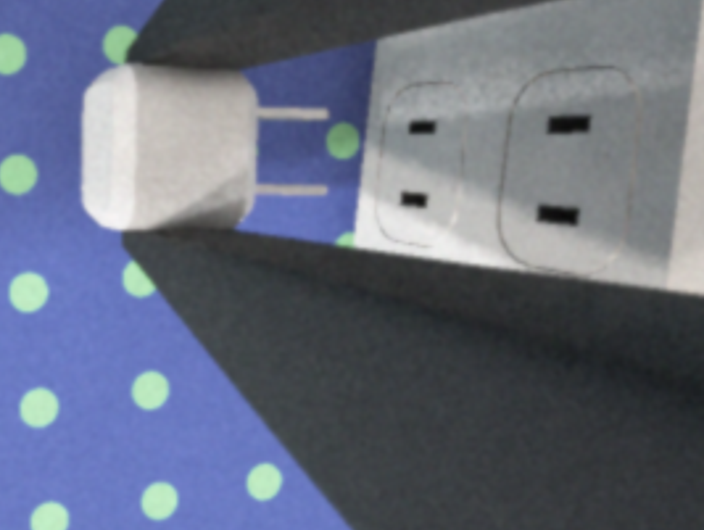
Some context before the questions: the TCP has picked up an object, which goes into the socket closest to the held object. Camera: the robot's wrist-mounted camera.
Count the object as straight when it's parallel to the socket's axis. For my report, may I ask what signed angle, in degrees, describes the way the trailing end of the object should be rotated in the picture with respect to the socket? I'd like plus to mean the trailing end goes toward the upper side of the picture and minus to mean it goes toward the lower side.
+4.5°
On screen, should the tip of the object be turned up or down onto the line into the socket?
down
